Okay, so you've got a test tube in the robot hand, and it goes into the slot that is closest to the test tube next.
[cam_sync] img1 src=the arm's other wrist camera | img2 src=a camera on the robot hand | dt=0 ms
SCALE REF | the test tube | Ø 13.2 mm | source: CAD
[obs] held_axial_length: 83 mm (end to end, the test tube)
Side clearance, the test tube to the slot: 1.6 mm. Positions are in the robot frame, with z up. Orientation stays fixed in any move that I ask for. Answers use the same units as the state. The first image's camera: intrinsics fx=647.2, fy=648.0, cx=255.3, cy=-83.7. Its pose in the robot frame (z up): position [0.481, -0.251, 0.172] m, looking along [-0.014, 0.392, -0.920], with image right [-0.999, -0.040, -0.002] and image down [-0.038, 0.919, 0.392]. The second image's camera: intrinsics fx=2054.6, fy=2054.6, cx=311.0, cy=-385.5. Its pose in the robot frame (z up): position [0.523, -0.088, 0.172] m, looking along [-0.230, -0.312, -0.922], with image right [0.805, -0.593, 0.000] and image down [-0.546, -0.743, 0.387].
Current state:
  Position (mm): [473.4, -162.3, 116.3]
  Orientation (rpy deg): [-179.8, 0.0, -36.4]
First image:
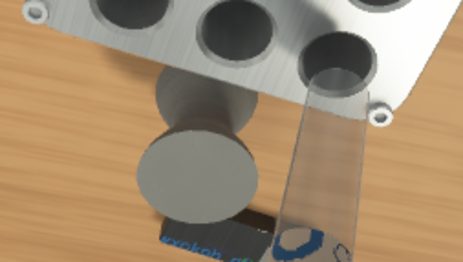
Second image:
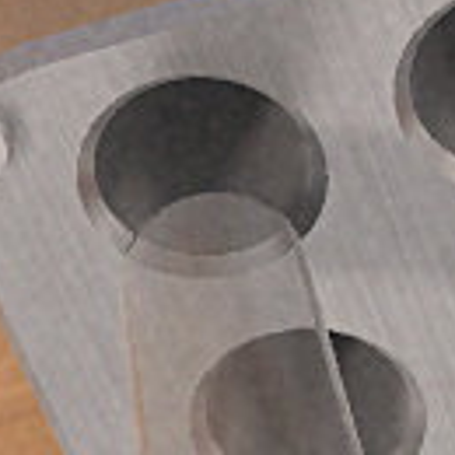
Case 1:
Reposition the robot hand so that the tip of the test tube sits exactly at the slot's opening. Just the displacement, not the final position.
[-0.9, 0.7, -10.0]
